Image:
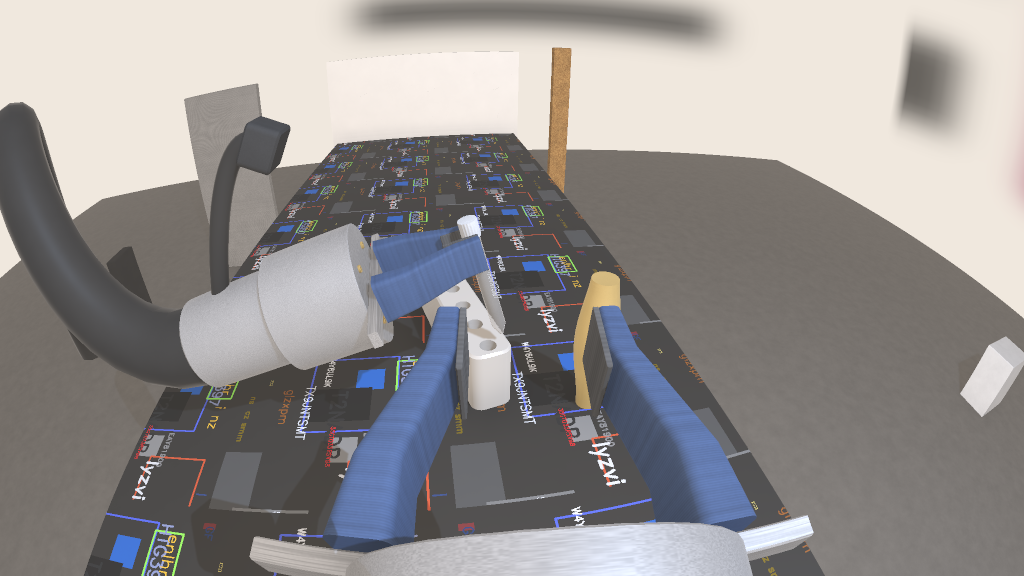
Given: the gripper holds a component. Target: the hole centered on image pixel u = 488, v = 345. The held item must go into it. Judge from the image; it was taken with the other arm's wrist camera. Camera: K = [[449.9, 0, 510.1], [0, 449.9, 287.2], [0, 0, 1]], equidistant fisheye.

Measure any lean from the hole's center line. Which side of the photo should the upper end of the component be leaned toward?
The right.

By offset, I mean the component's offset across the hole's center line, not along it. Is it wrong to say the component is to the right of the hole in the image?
No

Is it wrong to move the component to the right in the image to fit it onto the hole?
Yes

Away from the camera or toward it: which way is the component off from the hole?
away

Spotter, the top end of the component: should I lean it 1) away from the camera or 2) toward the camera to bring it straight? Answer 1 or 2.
1
